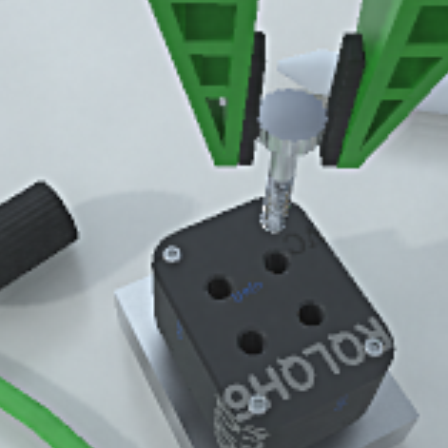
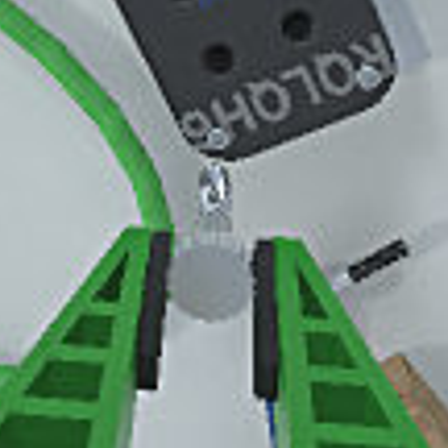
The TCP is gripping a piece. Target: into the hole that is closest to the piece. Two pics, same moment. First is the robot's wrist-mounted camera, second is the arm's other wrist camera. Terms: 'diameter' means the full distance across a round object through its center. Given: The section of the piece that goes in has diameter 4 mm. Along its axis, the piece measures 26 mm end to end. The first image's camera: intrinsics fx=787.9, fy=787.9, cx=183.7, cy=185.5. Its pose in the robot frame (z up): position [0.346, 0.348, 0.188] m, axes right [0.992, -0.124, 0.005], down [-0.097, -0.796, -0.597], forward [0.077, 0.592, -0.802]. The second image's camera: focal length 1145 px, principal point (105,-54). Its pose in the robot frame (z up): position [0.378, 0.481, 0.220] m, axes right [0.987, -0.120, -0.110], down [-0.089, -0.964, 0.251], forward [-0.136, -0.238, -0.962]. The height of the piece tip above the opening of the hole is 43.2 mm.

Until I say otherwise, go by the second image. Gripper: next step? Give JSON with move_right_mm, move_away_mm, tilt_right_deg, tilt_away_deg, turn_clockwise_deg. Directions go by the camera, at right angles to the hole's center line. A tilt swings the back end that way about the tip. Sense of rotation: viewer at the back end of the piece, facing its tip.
{"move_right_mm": -0.1, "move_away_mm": 0.0, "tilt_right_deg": 0, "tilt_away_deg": 0, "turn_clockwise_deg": 0}
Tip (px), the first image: (273,222)
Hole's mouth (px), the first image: (252,341)
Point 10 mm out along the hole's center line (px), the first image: (256,318)
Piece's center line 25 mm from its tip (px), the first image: (291,117)
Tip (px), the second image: (215,177)
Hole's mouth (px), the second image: (219,60)
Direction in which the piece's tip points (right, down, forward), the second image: [0.11, -0.25, 0.96]
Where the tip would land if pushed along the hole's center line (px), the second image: (219,61)
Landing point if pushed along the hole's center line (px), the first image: (253,341)
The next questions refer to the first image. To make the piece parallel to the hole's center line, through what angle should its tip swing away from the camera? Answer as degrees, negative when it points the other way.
0
